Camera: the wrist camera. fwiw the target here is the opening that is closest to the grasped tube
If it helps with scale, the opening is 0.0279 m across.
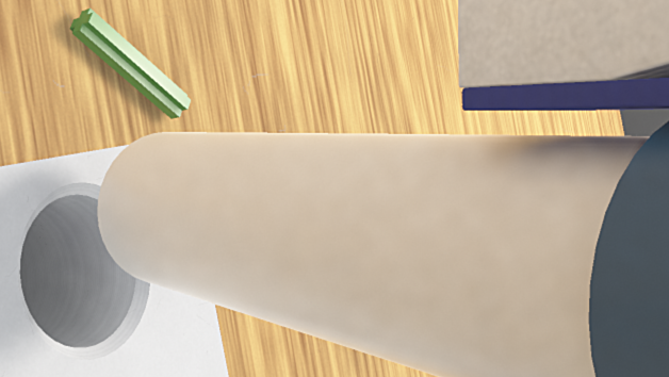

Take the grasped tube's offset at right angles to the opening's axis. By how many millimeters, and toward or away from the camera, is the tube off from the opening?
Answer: 8.6 mm away from the camera.
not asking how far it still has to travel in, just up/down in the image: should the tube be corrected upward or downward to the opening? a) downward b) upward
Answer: a
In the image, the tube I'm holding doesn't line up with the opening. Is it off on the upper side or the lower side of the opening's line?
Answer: upper
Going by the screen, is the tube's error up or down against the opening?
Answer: The error is up on the screen.
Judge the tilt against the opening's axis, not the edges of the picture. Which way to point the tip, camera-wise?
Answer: Toward the camera.
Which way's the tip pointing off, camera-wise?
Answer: Away from the camera.
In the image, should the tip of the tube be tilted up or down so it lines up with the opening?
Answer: down
